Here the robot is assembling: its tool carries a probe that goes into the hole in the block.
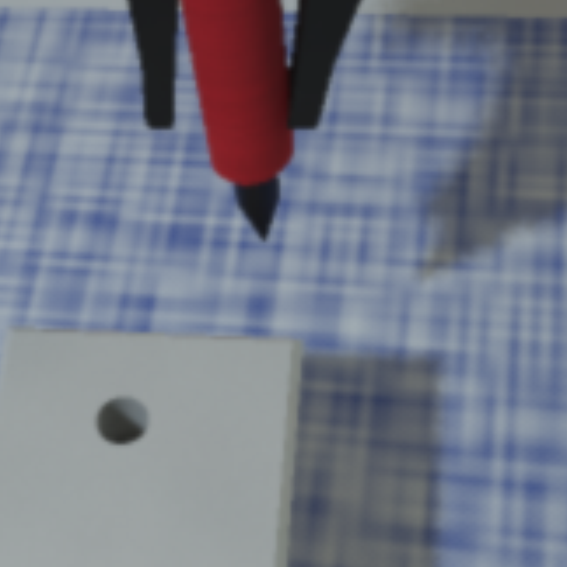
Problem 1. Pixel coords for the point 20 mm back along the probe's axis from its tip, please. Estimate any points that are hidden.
x=248, y=123
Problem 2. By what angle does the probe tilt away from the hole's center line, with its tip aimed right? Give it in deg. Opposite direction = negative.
+5.9
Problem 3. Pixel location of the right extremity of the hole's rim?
x=149, y=417
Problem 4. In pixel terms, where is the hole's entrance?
x=122, y=420
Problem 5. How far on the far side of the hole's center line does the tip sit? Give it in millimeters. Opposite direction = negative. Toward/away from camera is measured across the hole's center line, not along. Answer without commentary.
+23
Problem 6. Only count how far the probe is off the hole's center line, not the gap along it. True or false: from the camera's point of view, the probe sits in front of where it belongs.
False
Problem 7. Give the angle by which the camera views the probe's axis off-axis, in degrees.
38.4
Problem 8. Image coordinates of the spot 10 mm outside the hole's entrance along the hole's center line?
x=113, y=378
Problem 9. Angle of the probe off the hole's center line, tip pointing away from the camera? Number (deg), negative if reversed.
-1.0
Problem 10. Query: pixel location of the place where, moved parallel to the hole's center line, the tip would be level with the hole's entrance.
x=263, y=248
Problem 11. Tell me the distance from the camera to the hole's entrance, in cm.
12.9 cm
